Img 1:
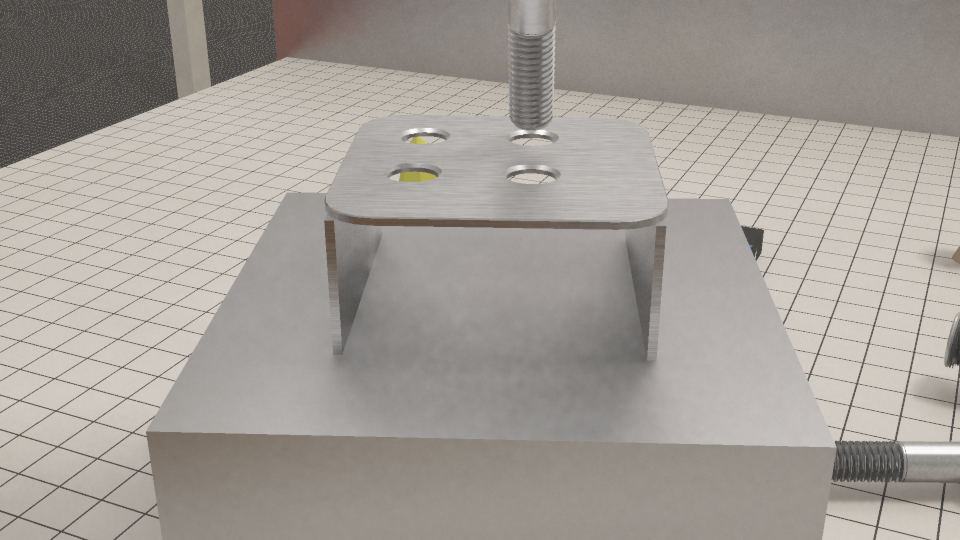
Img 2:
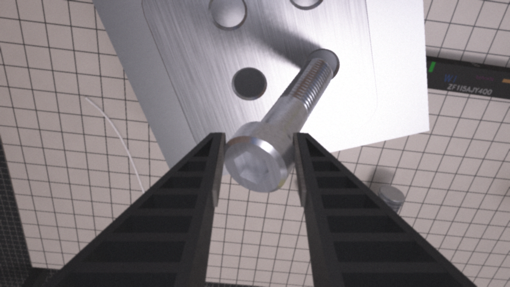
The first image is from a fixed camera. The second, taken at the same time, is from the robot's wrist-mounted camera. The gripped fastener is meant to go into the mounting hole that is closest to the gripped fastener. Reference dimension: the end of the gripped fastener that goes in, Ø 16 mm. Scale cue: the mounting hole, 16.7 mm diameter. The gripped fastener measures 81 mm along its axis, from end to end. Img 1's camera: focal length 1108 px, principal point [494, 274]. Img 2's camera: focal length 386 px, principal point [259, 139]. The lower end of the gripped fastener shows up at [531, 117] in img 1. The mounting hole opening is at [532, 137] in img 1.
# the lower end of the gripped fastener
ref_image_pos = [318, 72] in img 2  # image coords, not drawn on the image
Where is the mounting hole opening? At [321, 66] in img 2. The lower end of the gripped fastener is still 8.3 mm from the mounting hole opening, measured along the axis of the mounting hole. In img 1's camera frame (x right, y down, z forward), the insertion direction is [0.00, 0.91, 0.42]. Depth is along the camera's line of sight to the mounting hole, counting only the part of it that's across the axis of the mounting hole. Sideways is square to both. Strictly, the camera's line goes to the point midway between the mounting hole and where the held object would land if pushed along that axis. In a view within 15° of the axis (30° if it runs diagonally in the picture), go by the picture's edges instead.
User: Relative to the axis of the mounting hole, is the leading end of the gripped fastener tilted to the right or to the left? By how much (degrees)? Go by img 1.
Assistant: 1° right
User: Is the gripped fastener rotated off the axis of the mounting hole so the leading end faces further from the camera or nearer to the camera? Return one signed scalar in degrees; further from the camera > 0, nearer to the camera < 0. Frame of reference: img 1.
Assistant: 24
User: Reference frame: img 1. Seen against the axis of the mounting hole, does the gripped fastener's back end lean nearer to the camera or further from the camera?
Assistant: Nearer
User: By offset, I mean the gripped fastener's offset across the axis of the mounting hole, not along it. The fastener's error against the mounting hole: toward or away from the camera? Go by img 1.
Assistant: Toward
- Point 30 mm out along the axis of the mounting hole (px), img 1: [534, 55]
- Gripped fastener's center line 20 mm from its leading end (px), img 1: [531, 72]
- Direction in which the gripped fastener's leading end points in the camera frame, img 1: [0.02, 0.66, 0.75]
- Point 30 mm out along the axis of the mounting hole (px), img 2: [330, 88]
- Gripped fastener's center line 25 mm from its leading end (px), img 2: [302, 94]
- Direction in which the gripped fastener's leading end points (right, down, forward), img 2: [0.40, -0.54, 0.74]
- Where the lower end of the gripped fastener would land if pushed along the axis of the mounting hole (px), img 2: [316, 66]
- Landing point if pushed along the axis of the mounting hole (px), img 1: [530, 139]
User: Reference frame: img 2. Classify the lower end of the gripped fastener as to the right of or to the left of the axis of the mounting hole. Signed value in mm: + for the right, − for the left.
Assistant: -3
